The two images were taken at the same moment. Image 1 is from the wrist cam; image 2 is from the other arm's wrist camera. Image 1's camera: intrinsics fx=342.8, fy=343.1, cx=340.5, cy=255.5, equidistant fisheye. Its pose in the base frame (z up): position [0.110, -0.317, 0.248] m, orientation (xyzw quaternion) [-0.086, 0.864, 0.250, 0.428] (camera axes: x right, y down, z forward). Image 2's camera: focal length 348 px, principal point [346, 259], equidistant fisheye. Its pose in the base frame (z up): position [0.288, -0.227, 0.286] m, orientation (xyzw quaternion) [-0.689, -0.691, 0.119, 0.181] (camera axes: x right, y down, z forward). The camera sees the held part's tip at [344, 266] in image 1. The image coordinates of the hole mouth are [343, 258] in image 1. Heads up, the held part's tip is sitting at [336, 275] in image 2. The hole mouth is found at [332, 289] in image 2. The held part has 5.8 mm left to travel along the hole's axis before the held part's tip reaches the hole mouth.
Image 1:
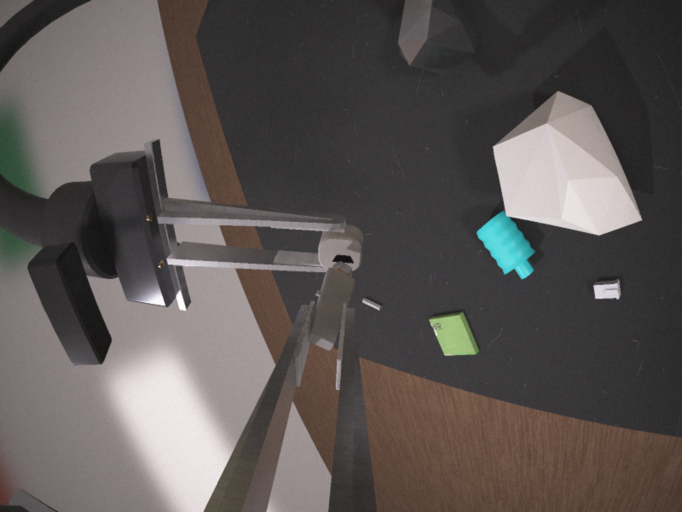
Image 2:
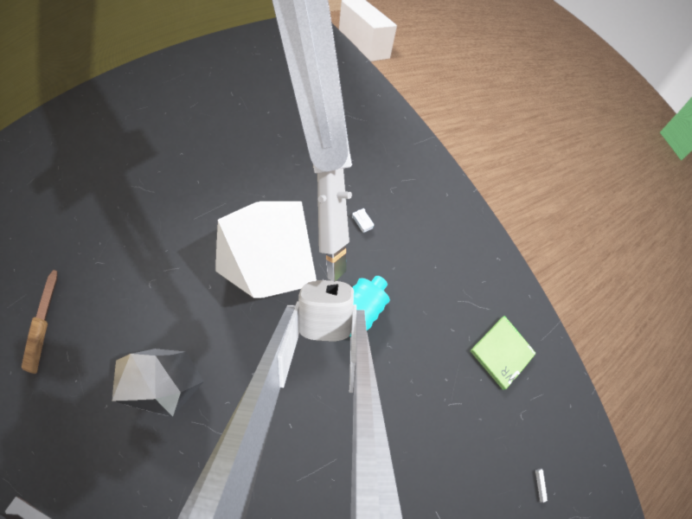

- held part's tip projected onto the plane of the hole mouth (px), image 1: [344, 261]
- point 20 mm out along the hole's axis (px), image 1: [339, 279]

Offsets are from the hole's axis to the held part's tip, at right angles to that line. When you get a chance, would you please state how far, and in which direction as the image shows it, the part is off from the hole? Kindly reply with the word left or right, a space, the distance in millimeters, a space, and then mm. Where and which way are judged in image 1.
right 1.1 mm

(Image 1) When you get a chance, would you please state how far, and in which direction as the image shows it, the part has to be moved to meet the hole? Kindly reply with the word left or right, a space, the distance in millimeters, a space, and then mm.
left 1.1 mm
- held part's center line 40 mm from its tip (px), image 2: [331, 177]
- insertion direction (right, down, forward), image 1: [0.09, -0.51, 0.85]

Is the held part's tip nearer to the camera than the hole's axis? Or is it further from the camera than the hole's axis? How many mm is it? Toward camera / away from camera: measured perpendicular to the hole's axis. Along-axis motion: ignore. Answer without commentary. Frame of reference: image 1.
further, 1.3 mm

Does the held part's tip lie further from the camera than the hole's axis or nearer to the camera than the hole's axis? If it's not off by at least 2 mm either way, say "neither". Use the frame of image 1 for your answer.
neither

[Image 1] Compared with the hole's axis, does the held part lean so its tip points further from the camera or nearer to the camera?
further

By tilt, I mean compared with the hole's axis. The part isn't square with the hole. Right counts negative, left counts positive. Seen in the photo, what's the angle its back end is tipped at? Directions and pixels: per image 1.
4°

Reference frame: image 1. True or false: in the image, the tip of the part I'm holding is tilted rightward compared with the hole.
True
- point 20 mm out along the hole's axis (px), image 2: [333, 242]
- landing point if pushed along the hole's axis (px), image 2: [335, 288]

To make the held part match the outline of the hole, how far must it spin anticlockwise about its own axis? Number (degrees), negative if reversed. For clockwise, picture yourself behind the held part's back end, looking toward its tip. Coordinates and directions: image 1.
24
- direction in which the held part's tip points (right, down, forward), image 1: [0.15, -0.43, 0.89]

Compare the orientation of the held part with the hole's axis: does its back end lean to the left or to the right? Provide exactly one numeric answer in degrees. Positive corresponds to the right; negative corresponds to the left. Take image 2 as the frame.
-5

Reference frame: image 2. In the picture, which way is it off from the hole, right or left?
right

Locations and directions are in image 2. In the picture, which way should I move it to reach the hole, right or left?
left
